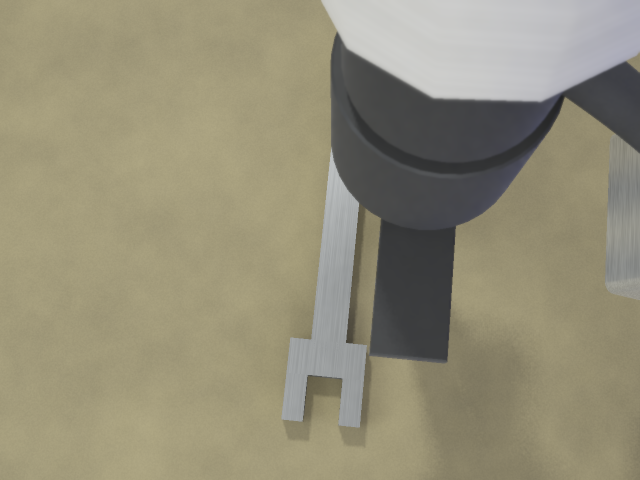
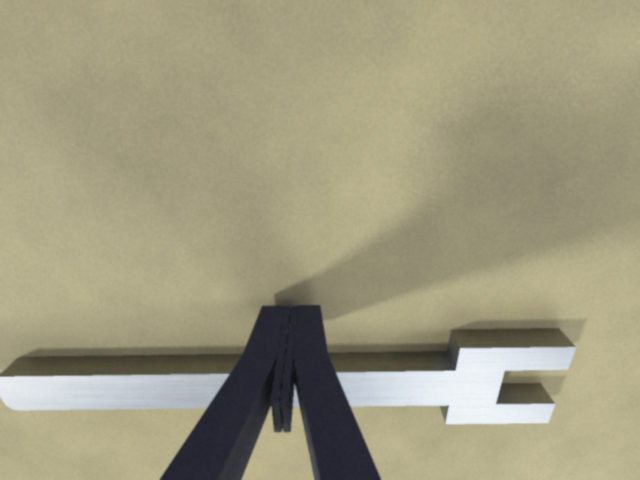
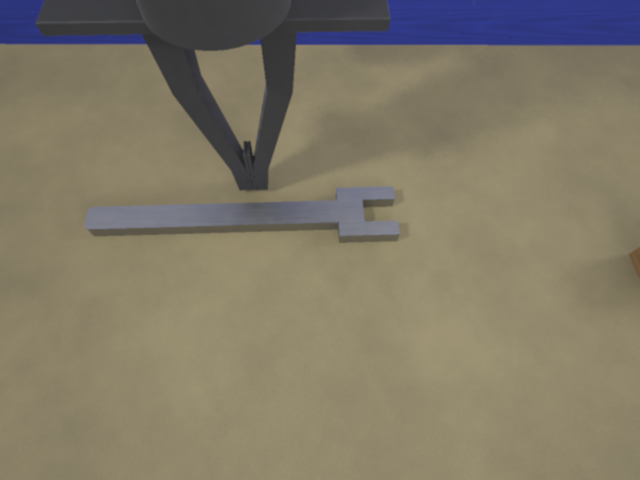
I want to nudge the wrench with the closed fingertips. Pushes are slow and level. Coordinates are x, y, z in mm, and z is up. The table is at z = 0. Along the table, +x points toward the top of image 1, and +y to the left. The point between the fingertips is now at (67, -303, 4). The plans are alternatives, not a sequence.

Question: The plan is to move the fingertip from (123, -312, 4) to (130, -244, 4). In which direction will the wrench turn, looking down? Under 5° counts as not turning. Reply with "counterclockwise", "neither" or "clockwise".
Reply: counterclockwise

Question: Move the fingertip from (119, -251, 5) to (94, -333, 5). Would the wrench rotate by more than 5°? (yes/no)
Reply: yes

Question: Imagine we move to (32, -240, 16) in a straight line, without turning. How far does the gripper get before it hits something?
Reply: About 16 mm

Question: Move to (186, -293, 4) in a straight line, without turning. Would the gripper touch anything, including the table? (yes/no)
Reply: yes

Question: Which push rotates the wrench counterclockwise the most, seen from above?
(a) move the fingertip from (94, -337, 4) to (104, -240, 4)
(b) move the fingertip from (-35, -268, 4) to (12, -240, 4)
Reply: (a)

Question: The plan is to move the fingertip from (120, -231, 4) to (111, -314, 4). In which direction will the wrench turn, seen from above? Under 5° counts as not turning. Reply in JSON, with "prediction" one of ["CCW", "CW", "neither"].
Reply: {"prediction": "CW"}

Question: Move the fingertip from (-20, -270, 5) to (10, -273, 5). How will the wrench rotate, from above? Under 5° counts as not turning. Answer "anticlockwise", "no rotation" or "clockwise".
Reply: no rotation

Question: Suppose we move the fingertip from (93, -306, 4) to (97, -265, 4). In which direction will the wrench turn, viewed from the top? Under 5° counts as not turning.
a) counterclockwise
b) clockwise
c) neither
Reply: a

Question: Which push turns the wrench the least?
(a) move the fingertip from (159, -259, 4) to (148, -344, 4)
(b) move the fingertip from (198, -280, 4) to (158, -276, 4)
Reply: (b)
